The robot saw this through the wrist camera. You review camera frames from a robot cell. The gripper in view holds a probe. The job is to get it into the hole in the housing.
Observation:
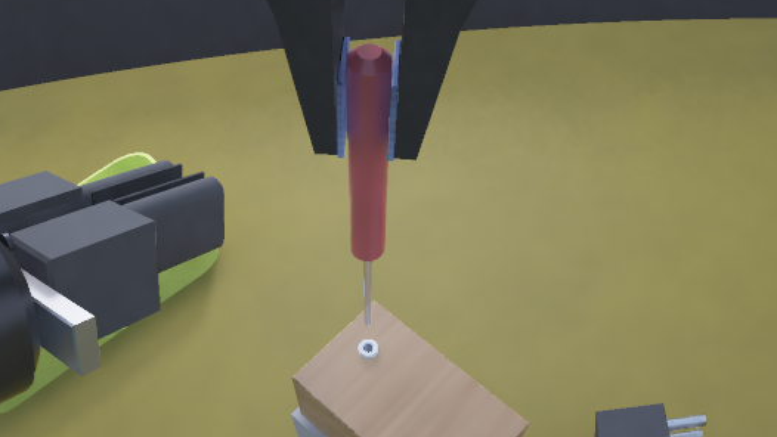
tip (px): (367, 326)
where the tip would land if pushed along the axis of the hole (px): (367, 337)
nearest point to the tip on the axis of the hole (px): (368, 337)
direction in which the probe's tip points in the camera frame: [-0.05, 0.57, 0.82]
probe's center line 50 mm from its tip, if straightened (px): (365, 225)
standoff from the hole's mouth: 7 mm
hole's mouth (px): (368, 347)

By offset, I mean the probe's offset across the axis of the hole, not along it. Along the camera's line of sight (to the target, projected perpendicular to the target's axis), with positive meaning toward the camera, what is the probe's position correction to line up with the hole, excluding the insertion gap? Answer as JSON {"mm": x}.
{"mm": 3}

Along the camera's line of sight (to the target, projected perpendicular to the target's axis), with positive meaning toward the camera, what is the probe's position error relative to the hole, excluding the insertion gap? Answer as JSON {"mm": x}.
{"mm": -3}

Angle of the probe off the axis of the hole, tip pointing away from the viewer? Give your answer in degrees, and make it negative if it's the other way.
0

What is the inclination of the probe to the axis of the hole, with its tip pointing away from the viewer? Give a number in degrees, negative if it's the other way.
0
